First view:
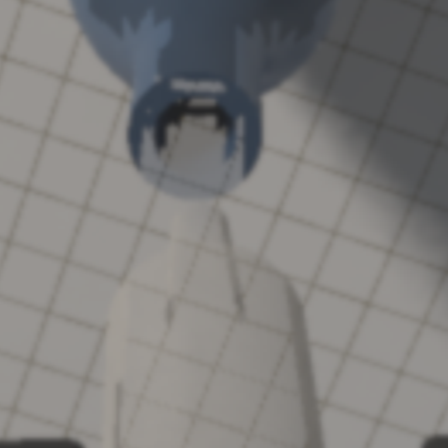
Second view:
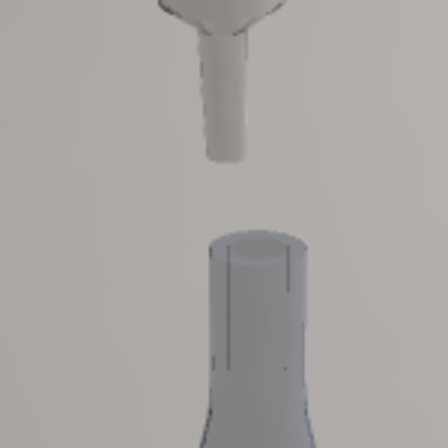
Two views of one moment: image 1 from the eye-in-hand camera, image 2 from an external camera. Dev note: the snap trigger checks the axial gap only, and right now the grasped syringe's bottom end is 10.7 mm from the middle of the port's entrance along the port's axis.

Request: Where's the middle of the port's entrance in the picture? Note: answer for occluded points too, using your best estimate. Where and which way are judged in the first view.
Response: (194, 136)
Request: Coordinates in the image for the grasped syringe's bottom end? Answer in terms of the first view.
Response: (200, 229)
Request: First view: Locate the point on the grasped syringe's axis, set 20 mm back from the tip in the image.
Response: (207, 349)
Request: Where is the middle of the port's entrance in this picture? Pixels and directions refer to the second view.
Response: (258, 247)
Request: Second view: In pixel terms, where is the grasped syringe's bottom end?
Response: (226, 155)
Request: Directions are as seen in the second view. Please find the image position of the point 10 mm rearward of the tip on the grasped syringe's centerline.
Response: (224, 67)
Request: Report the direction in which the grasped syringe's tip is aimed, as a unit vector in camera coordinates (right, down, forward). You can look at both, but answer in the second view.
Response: [0.02, 0.84, 0.54]
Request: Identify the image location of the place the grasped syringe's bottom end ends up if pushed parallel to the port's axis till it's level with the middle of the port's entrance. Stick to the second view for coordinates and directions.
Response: (227, 247)
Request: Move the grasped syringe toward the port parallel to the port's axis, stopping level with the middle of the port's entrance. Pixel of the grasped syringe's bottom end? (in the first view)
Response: (202, 177)
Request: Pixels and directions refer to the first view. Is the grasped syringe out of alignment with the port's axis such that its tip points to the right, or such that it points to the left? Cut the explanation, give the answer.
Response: Left
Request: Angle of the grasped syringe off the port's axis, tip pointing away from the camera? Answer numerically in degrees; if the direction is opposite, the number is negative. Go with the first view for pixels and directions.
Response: -1
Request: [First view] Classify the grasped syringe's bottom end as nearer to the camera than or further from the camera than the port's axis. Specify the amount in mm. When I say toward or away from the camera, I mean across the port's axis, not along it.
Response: 3 mm further
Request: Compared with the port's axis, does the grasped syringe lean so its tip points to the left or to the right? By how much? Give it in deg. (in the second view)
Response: 1° right
